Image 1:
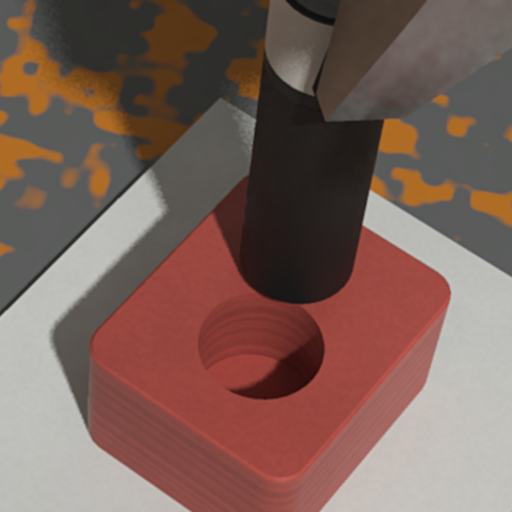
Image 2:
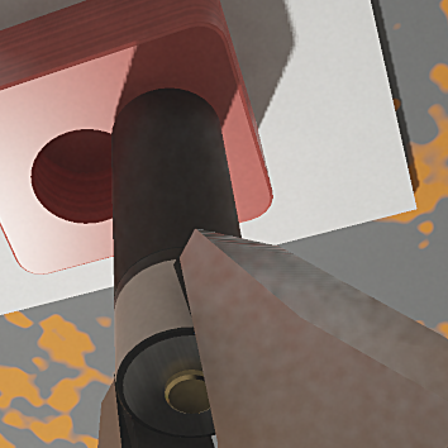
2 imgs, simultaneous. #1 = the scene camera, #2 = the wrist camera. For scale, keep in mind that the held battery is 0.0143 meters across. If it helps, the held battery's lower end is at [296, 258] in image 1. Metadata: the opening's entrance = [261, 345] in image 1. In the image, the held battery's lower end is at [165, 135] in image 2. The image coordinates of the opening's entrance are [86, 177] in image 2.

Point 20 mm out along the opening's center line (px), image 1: [275, 249]
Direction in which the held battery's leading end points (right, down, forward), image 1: [-0.03, 0.53, 0.85]
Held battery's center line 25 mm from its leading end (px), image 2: [176, 240]
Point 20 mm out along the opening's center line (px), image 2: [84, 260]
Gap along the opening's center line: 1.5 mm
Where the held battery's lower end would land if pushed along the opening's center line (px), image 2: [165, 129]
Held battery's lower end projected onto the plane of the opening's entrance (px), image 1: [295, 265]
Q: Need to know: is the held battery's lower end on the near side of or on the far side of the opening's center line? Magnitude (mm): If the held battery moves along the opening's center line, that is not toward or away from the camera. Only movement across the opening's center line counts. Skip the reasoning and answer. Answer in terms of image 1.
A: 12.6 mm to the far side
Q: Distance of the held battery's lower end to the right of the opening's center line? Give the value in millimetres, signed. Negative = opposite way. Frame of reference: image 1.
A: +2.6
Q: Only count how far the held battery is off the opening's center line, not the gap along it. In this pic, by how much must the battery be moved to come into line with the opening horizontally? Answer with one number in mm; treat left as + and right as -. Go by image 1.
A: +2.6 mm
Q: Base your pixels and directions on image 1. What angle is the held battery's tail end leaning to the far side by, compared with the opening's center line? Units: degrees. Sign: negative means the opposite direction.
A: +0.3
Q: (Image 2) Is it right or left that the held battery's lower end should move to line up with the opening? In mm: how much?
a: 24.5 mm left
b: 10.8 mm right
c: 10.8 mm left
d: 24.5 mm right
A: c
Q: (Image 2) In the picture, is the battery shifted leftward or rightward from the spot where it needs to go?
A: It's shifted rightward.
